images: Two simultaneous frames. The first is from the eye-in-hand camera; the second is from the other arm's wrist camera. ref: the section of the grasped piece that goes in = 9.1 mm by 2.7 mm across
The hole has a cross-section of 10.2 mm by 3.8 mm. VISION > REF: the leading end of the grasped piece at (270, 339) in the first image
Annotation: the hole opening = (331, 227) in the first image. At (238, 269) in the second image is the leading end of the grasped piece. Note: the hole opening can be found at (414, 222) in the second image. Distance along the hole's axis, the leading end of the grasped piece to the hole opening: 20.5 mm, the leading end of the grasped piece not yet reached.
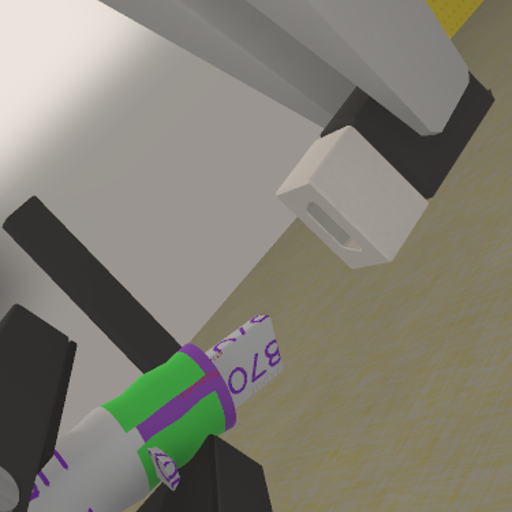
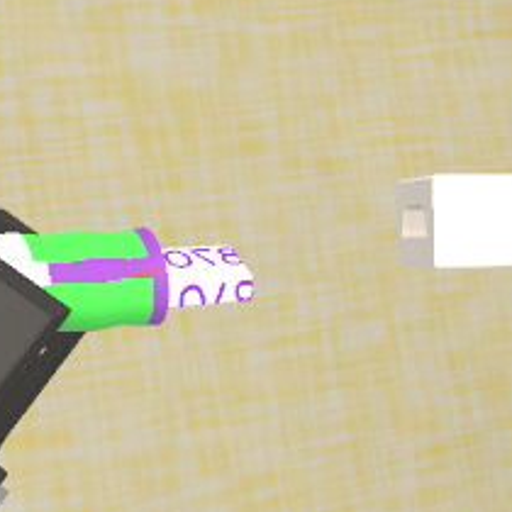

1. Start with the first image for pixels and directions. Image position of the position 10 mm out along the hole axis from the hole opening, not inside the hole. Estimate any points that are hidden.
(294, 280)
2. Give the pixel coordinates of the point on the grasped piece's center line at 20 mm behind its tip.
(146, 432)
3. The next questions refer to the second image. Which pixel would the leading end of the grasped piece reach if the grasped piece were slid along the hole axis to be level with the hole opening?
(414, 265)
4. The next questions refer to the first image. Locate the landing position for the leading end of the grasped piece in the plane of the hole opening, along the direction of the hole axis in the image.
(350, 222)
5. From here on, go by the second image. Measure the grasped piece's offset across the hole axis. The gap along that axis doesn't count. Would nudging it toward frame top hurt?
No
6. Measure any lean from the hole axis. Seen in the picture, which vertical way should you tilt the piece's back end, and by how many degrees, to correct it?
Up, 2°
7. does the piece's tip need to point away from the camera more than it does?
no
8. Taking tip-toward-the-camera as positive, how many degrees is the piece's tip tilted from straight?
-18 degrees
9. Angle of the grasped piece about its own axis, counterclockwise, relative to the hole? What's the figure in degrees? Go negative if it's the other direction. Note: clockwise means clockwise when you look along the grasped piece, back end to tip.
-29
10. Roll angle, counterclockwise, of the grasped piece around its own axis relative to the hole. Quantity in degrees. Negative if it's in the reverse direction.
-29
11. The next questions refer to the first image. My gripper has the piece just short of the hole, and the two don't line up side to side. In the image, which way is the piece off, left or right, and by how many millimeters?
Right, 1.8 mm
